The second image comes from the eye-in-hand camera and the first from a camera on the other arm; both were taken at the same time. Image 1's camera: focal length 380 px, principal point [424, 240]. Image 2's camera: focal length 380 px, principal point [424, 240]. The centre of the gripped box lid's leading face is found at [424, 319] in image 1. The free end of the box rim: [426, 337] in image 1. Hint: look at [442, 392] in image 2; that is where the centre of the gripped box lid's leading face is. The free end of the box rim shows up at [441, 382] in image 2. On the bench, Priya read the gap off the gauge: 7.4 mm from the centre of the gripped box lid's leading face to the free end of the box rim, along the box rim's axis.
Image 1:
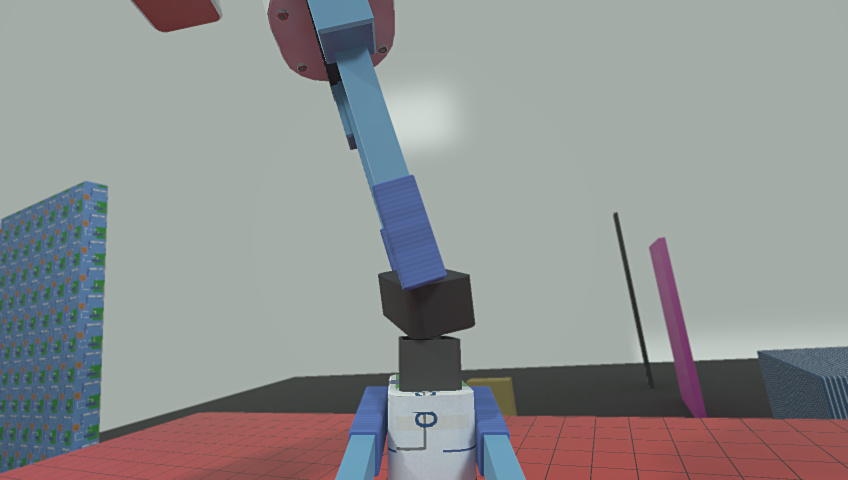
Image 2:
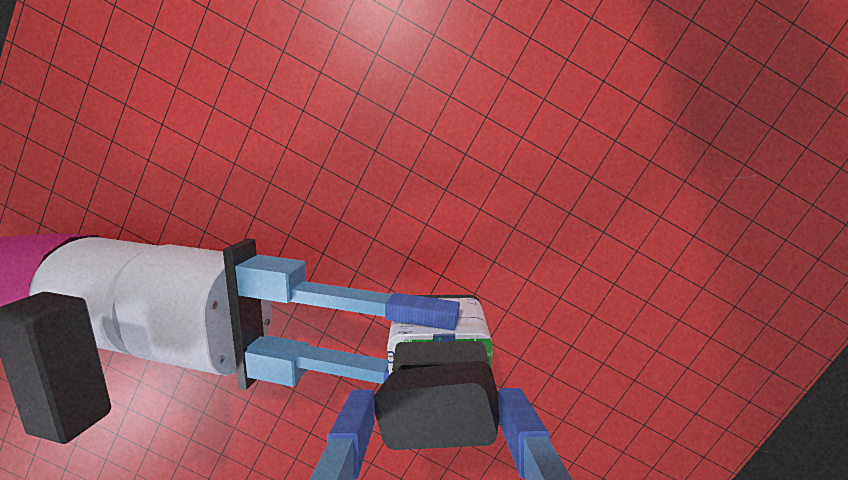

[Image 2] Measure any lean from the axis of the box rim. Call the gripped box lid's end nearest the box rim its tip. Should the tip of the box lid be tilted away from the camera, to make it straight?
No
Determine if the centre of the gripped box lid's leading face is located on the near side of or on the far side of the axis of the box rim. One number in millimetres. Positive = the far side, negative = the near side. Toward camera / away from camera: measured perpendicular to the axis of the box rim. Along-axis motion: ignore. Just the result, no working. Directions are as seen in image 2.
-0.3
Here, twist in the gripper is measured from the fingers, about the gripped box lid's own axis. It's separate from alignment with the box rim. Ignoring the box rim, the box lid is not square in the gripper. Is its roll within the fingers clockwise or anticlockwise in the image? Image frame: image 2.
Anticlockwise
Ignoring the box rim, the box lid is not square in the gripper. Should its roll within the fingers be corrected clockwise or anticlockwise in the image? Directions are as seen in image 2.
Clockwise
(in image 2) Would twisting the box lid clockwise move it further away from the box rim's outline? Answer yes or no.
No
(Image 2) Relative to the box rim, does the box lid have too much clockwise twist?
No.
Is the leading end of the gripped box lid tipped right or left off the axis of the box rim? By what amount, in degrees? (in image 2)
Right, 15 deg
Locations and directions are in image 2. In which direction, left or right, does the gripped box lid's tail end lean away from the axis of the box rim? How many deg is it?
Left, 15 deg
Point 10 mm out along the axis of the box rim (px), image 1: [425, 312]
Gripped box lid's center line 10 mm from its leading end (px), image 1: [421, 295]
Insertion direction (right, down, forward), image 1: [0.02, 0.98, -0.21]
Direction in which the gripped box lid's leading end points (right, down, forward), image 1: [0.12, 0.99, 0.07]
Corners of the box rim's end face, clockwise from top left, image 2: [391, 362], [490, 361], [489, 402], [393, 403]
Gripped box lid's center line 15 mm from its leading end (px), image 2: [434, 412]
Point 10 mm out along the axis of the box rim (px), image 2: [442, 397]
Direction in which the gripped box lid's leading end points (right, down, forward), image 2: [0.28, -0.16, 0.95]
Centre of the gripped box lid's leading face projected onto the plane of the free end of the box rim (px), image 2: [442, 381]
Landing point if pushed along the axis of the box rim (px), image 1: [425, 337]
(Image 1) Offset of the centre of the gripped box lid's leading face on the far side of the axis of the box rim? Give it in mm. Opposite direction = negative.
0.3
